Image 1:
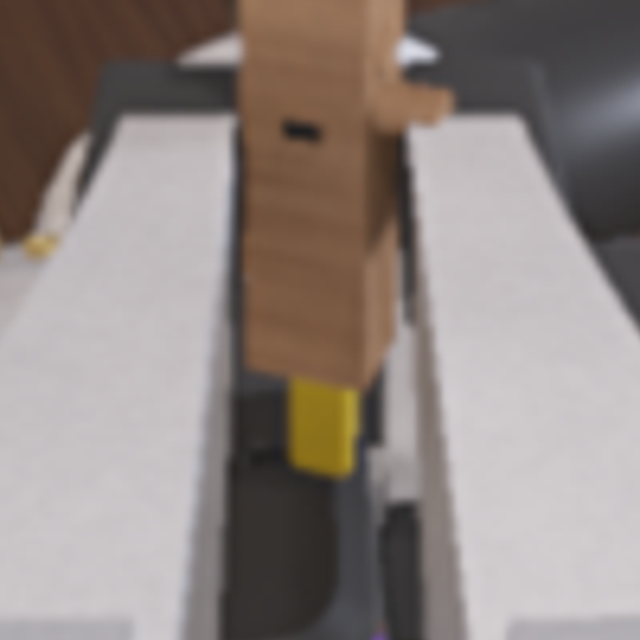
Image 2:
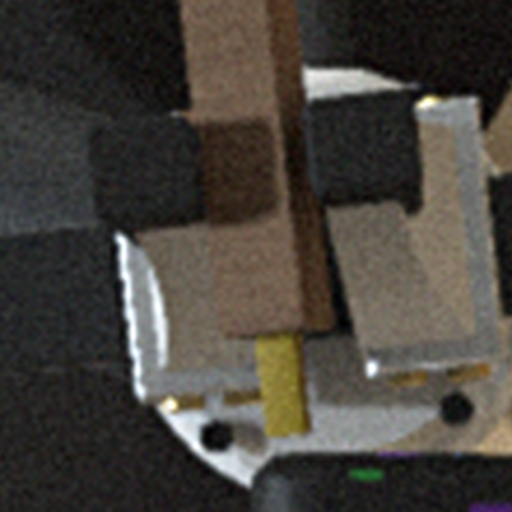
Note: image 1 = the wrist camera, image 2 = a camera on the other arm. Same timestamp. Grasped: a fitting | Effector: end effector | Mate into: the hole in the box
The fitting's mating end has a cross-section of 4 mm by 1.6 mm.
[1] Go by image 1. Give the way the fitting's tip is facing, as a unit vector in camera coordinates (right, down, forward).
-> [0.00, 0.90, 0.45]
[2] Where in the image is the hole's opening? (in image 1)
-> [279, 453]
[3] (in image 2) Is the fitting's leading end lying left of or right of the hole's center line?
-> left
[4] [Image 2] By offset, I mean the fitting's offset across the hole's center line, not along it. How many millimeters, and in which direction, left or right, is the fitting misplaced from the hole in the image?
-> 2.9 mm, left
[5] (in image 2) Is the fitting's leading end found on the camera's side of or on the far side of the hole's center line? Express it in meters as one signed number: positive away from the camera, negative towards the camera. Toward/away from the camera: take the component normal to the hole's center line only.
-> 0.0037
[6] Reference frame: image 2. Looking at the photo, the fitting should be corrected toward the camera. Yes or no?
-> Yes
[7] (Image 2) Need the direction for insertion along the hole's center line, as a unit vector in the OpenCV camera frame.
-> [0.00, 1.00, 0.05]
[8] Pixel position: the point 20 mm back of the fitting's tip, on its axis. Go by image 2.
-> [262, 208]
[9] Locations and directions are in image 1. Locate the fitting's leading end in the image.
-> [322, 464]
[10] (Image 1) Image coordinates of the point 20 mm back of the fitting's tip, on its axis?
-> [322, 207]
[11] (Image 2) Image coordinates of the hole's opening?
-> [322, 453]
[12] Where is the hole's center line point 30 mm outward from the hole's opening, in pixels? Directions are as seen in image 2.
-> [322, 98]
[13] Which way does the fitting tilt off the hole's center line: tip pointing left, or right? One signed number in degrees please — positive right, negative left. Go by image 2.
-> 6.6
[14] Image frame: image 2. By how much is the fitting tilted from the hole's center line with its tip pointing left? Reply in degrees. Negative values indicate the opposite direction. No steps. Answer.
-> -6.6
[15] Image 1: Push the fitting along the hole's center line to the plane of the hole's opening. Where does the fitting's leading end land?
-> [325, 481]
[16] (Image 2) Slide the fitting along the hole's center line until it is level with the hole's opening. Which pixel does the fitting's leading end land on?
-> [289, 452]
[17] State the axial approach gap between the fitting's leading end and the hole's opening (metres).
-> 0.0015
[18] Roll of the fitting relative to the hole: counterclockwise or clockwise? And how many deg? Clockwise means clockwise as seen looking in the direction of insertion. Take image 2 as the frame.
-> Can't tell exactly from this view: probably between 27.0 deg clockwise and 15.0 deg counterclockwise. I'd look again from closer, or from another side.
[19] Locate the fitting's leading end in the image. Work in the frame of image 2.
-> [289, 436]
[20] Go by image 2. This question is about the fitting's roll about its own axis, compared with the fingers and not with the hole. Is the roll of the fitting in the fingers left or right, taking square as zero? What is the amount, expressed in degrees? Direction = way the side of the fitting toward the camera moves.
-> Unclear from this view: somewhere between 27.0 deg left and 15.0 deg right. A closer look or another angle would help.
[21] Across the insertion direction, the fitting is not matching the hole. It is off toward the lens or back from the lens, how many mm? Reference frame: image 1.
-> Toward the lens, 3.8 mm.
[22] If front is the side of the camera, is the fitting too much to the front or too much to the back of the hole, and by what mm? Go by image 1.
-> Too much to the front, 3.8 mm.
